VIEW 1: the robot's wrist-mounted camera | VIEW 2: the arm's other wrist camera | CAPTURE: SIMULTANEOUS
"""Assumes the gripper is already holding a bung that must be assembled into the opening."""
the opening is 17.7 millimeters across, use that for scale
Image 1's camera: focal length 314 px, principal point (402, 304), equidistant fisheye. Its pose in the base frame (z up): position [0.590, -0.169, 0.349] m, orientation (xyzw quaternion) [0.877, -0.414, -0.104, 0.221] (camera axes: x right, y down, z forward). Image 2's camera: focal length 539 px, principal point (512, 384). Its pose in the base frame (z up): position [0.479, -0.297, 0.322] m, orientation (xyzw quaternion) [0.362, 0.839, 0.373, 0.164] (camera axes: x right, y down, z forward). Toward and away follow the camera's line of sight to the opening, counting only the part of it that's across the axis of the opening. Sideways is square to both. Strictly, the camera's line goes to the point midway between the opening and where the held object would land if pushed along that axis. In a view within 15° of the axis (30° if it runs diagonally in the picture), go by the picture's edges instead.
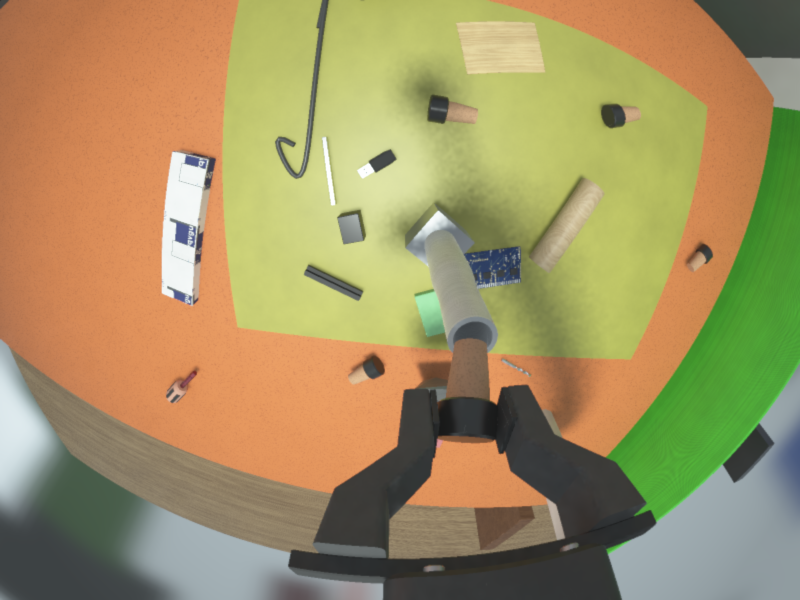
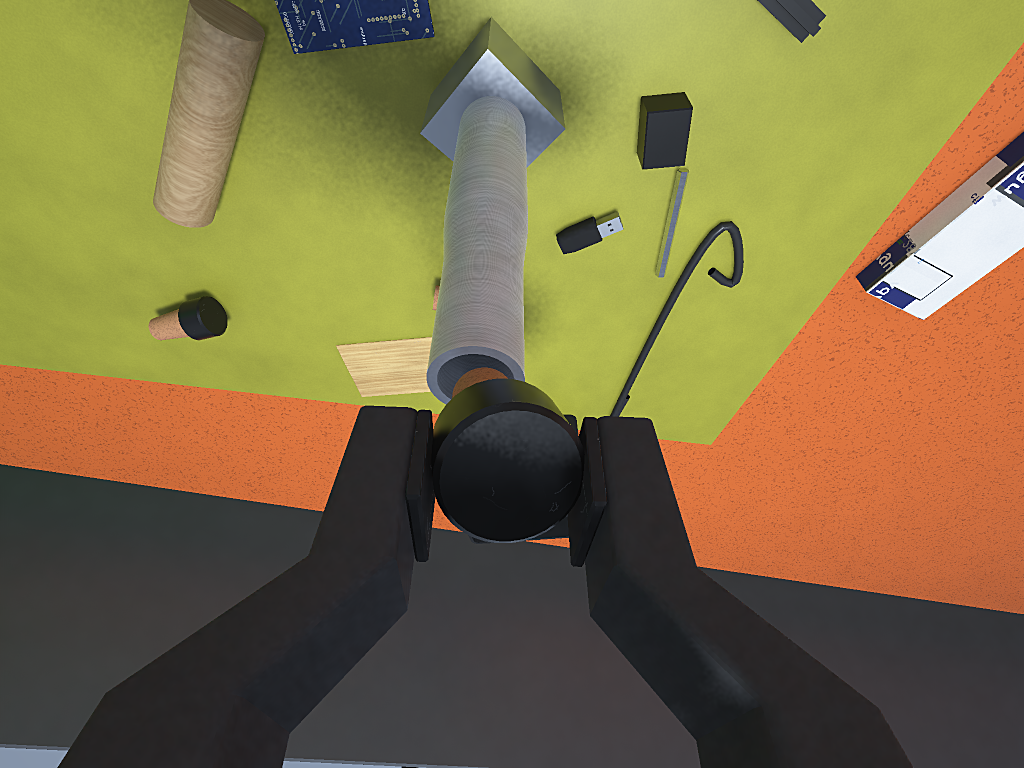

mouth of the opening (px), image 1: (472, 338)
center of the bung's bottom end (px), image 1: (470, 345)
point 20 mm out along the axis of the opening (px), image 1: (482, 368)
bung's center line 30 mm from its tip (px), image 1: (466, 416)
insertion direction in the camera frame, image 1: [0.00, -0.47, 0.88]
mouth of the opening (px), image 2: (475, 381)
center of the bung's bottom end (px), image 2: (483, 397)
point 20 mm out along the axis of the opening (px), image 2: (470, 454)
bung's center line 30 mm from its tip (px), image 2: (503, 453)
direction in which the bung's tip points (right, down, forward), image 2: [-0.16, -0.29, 0.94]
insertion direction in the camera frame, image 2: [0.00, -0.74, 0.67]
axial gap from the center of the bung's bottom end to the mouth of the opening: 4.7 mm
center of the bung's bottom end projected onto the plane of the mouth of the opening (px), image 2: (484, 381)
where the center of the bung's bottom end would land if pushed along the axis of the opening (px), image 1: (468, 339)
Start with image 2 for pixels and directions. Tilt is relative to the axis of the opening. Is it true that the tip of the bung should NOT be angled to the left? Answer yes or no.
yes
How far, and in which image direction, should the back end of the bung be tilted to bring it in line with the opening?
7° to the left
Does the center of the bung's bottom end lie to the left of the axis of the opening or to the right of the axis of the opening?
right
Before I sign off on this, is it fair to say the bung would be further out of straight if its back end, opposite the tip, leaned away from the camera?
No
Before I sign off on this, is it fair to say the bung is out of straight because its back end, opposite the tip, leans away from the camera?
No
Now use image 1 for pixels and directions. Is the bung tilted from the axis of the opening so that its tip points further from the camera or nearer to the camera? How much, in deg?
nearer, 27°
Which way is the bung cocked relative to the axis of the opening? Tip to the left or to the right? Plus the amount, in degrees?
right, 18°
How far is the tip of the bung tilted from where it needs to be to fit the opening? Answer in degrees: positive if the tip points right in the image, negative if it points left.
+18°
